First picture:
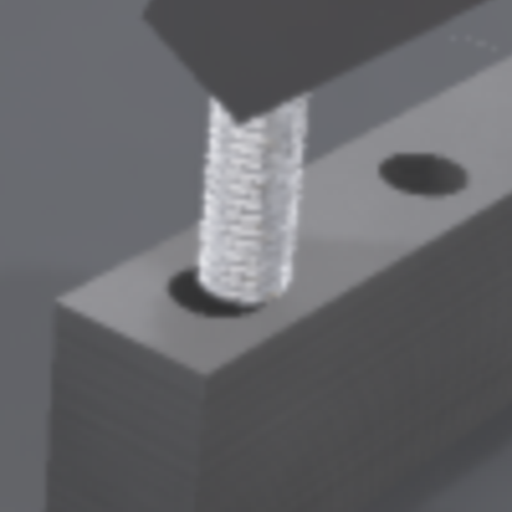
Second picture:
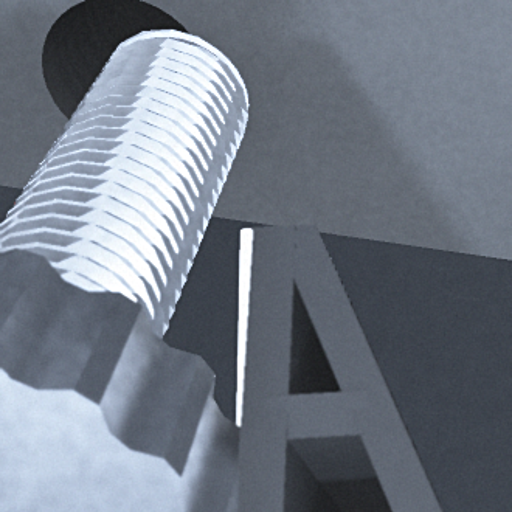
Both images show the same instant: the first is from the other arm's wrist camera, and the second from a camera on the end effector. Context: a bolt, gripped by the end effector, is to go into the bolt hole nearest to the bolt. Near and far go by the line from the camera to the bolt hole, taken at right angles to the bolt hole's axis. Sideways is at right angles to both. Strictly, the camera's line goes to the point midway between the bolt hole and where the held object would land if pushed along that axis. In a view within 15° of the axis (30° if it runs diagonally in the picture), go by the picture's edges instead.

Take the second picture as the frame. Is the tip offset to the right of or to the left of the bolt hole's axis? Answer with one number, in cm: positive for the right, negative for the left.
+0.41
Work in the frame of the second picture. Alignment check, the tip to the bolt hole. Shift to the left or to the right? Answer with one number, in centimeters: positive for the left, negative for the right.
+0.41
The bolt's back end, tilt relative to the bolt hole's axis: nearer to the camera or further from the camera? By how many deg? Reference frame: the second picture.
0°
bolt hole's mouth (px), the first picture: [217, 291]
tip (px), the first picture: [243, 282]
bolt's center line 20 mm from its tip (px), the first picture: [256, 145]
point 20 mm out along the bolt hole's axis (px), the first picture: [229, 154]
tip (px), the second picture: [177, 96]
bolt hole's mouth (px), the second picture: [126, 75]
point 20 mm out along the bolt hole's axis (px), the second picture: [60, 183]
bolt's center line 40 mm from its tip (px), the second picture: [40, 361]
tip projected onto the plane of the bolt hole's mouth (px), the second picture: [177, 96]
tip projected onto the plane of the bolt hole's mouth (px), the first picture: [243, 283]
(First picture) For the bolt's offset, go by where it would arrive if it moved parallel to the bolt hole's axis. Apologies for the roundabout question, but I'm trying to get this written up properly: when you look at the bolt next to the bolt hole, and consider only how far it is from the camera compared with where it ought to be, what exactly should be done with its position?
Move it closer to the camera
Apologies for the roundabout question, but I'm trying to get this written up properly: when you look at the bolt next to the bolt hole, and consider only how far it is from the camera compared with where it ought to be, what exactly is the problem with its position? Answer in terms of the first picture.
It's too far from the camera
